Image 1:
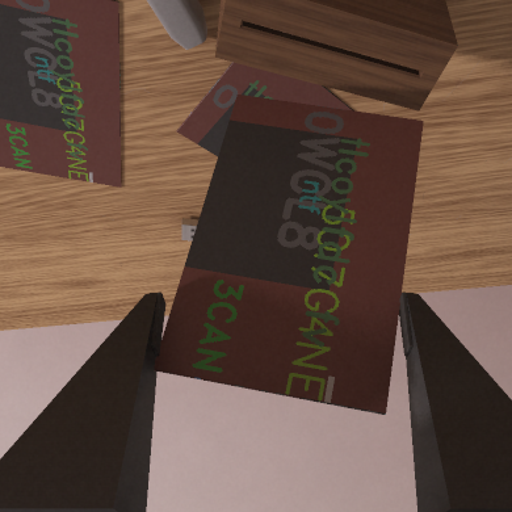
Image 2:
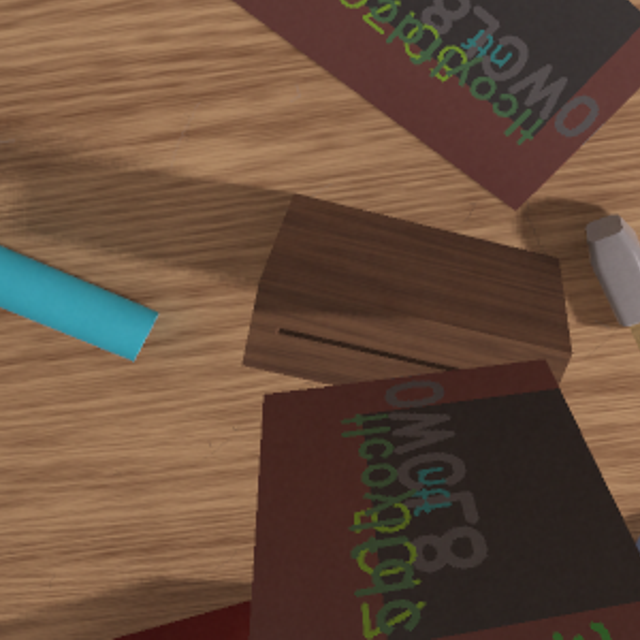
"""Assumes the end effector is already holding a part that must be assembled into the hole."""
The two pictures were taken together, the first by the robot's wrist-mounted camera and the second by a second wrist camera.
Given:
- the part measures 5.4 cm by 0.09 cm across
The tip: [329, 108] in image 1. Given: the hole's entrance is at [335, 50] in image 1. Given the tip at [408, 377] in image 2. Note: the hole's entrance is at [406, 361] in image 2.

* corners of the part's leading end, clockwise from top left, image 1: [242, 94], [418, 119], [418, 121], [242, 96]
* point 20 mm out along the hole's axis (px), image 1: [339, 95]
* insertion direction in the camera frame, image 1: [0.00, -0.87, 0.49]
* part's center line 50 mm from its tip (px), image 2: [452, 584]
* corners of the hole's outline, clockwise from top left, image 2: [283, 330], [526, 385], [524, 390], [282, 335]
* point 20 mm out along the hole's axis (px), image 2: [398, 431]
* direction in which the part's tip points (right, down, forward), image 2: [-0.20, -0.33, 0.92]
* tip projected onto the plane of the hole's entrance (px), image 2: [413, 329]
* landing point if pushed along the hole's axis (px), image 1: [326, 76]

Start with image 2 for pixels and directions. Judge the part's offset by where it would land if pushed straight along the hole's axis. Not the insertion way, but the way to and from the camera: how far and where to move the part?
8.4 mm farther from the camera

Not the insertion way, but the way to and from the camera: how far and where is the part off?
8.4 mm too close to the camera

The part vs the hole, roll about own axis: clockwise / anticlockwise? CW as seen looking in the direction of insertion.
anticlockwise

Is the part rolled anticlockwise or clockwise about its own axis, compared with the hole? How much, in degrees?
anticlockwise, 16 degrees

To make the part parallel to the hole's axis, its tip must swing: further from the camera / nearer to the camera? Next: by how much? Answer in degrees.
nearer, 9 degrees

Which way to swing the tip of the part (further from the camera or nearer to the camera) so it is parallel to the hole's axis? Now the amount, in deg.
nearer, 9 degrees

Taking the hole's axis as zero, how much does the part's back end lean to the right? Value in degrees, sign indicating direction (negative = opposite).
11

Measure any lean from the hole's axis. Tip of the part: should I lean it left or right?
Right.

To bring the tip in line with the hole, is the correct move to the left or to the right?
left

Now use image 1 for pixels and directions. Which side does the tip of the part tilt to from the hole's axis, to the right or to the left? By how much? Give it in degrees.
right, 13 degrees

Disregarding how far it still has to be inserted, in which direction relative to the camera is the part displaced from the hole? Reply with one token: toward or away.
away

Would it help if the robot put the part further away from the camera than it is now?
No

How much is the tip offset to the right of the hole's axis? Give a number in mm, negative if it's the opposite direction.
-3.1

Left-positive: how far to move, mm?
-3.1 mm
